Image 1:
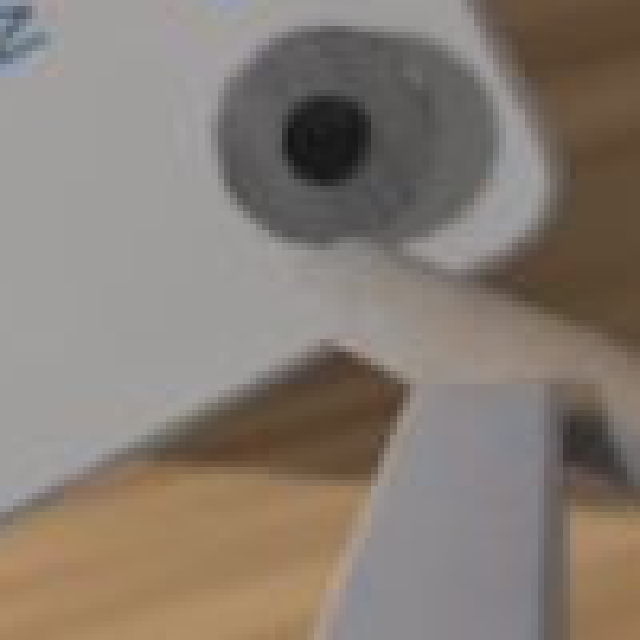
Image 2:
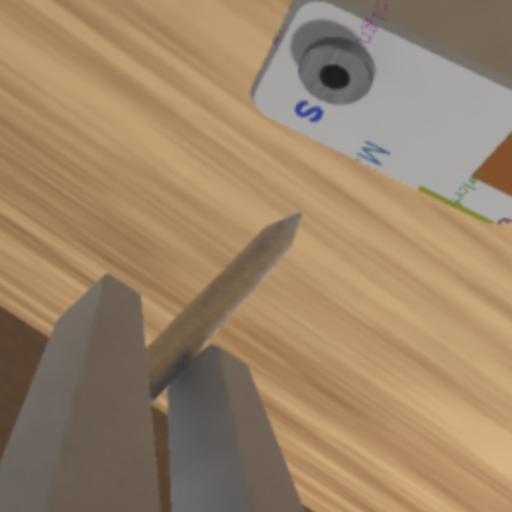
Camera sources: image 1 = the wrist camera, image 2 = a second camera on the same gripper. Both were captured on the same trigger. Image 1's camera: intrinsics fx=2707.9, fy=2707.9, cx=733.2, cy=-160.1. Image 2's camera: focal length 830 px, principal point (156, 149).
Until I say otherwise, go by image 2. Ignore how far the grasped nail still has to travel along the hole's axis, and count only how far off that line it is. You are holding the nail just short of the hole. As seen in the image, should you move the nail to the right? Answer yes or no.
No
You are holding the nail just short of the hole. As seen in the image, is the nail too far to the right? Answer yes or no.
Yes
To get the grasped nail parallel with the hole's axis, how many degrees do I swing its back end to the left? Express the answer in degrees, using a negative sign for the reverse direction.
-15.3
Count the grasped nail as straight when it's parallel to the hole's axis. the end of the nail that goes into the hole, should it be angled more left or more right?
left
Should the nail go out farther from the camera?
No
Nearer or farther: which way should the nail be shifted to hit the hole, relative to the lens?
Nearer
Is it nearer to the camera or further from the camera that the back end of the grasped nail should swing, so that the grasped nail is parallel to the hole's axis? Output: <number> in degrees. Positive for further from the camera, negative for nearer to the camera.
9.6
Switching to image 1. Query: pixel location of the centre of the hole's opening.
(327, 140)
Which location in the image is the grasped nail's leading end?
(301, 264)
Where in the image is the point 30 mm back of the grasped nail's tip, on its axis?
(556, 387)
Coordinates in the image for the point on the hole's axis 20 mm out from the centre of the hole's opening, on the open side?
(340, 200)
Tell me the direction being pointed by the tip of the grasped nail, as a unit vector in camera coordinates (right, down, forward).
[-0.48, -0.02, 0.88]
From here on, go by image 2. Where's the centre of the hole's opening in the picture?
(334, 77)
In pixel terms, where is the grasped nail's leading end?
(299, 214)
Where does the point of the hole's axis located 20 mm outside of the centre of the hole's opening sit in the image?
(308, 148)
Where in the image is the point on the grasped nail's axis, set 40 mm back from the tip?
(153, 370)
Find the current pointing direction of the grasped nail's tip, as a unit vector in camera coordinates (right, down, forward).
[0.57, -0.42, 0.70]
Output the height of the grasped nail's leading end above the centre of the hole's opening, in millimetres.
33.6 mm
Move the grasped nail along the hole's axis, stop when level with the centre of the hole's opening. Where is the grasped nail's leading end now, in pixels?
(345, 85)
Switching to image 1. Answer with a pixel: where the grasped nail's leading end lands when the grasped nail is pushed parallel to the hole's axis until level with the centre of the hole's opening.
(286, 150)
